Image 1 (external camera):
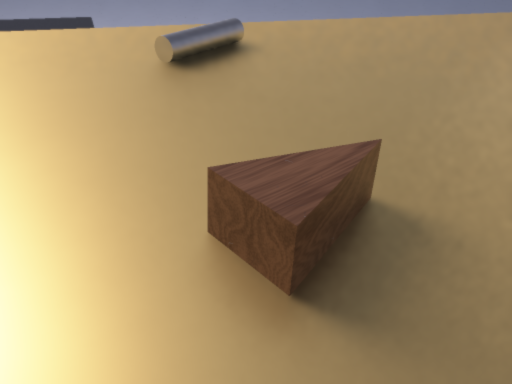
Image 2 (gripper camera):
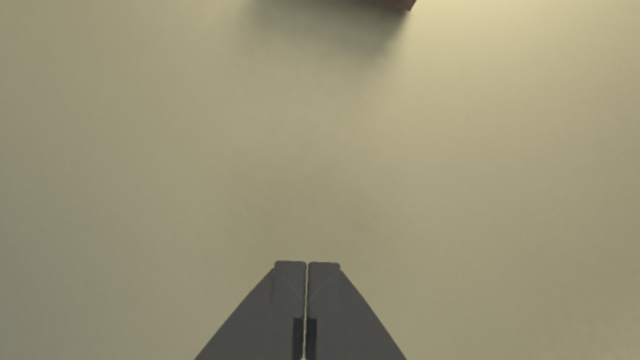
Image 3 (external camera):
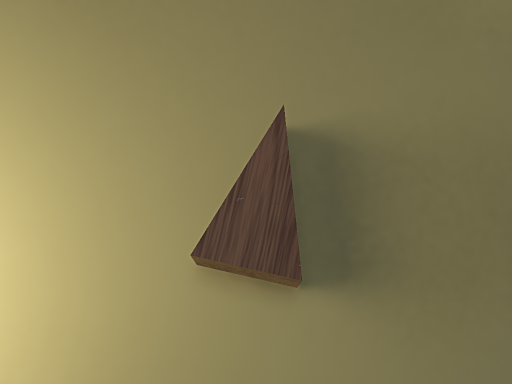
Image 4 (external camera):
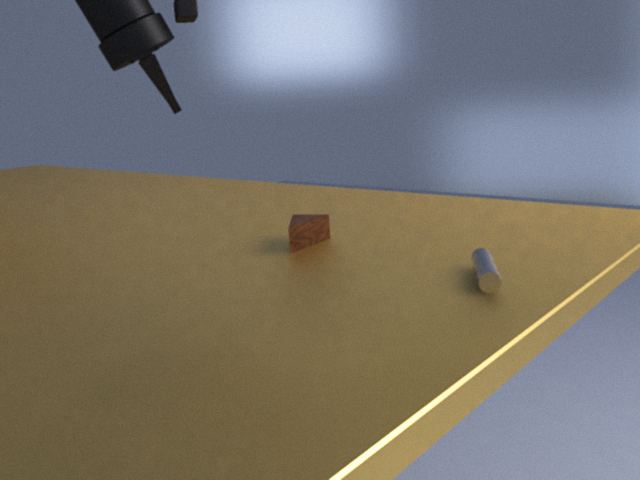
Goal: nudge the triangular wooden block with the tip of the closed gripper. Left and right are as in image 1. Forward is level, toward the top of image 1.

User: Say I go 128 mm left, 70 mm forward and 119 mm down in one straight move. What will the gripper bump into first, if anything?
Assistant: Nothing
